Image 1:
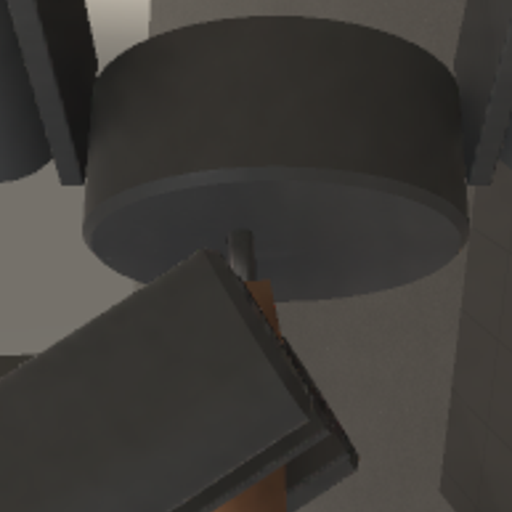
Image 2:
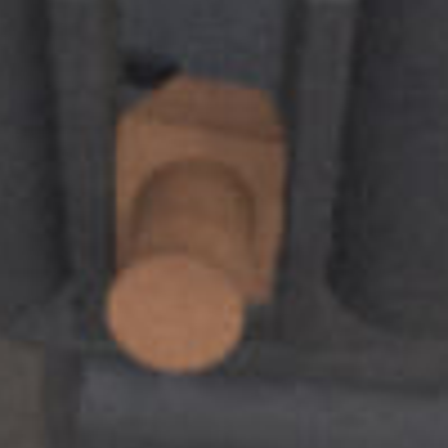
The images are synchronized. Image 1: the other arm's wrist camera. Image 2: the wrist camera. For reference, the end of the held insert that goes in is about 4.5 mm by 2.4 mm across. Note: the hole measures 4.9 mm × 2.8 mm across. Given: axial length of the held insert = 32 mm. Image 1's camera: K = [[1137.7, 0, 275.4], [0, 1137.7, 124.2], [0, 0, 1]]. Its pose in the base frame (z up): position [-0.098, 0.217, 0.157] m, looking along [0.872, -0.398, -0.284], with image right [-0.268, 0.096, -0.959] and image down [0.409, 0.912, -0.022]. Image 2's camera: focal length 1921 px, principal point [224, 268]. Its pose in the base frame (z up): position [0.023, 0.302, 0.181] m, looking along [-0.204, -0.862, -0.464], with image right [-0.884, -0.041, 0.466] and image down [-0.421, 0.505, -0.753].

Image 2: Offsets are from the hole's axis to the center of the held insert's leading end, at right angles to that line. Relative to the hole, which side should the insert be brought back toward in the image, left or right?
Left
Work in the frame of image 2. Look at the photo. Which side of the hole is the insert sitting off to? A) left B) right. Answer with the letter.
B
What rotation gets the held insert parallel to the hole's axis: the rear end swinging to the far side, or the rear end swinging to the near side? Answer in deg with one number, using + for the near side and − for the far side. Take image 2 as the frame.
1
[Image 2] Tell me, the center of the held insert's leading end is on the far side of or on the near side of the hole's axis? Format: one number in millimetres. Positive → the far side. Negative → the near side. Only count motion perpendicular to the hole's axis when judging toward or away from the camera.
1.1
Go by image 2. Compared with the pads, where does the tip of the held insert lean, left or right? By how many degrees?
4° right
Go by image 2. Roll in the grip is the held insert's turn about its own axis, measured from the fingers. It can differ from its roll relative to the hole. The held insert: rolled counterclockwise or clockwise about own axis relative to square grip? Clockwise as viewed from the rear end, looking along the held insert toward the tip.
Clockwise
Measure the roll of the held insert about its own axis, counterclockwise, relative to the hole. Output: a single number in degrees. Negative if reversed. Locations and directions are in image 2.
3
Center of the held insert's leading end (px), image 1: [241, 235]
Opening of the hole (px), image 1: [241, 243]
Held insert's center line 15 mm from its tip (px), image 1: [244, 395]
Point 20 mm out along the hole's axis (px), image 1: [238, 448]
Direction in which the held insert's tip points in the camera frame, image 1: [-0.03, -0.93, 0.36]
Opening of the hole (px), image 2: [143, 69]
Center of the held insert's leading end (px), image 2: [219, 93]
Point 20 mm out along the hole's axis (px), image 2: [131, 184]
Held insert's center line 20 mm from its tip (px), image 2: [194, 217]
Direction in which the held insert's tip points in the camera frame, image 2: [0.07, -0.44, 0.89]
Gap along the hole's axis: 1.1 mm
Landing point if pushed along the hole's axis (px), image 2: [219, 88]
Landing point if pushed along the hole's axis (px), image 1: [241, 224]
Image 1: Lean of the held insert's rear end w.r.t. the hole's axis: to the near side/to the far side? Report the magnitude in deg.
4° to the far side
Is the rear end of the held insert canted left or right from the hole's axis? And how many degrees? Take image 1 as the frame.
2° right
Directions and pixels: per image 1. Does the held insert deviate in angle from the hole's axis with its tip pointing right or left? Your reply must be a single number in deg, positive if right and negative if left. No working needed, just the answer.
-2
